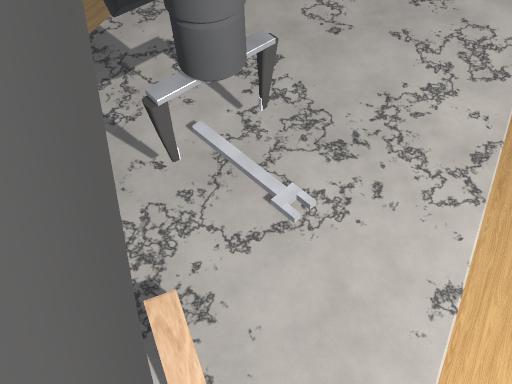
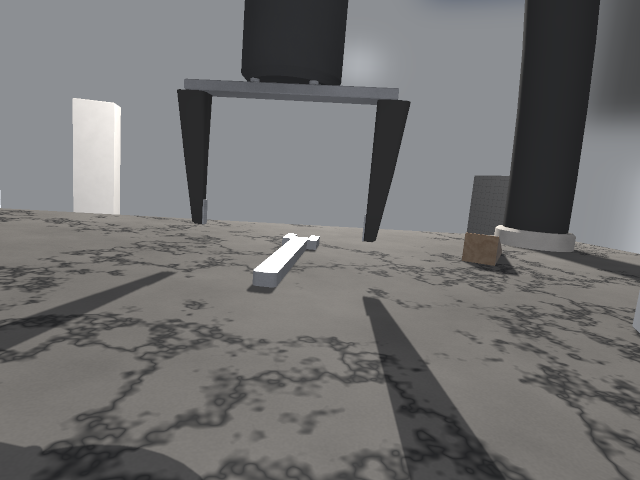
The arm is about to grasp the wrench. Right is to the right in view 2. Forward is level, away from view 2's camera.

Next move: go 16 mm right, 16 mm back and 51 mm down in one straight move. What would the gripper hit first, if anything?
The table
